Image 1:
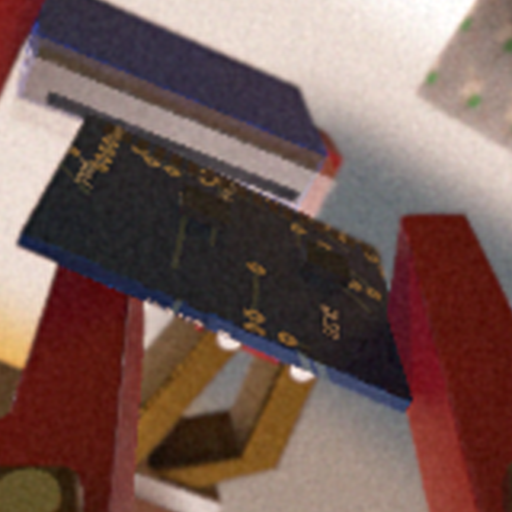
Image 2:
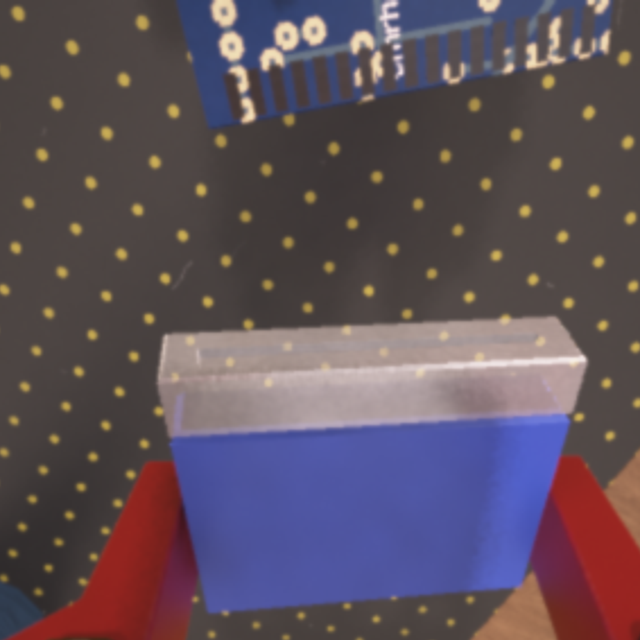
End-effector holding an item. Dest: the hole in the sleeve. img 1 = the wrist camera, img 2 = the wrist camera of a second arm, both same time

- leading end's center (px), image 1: (234, 187)
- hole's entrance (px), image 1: (178, 149)
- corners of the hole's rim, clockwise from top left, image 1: (49, 90), (301, 192), (295, 203), (44, 103)
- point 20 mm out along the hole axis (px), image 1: (184, 218)
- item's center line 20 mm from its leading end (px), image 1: (227, 262)
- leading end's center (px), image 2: (405, 91)
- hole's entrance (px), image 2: (372, 345)
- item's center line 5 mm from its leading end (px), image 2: (401, 24)
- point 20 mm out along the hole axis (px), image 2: (381, 137)
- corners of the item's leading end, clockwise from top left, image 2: (209, 126), (599, 52), (606, 55), (209, 130)
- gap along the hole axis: 22.0 mm
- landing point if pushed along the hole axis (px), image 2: (392, 314)
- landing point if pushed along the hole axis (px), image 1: (220, 115)

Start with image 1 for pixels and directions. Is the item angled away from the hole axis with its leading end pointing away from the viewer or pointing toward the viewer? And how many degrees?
6° away

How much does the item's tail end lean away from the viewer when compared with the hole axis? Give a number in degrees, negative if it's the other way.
-6

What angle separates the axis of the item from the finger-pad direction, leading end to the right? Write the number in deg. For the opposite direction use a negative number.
3

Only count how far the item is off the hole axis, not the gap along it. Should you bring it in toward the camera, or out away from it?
Out away from it

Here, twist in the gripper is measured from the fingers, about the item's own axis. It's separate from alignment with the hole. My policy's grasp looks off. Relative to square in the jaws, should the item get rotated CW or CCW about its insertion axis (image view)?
CCW

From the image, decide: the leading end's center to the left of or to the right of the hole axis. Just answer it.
right

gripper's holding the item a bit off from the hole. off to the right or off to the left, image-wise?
to the right

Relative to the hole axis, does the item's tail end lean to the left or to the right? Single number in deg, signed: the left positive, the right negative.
7
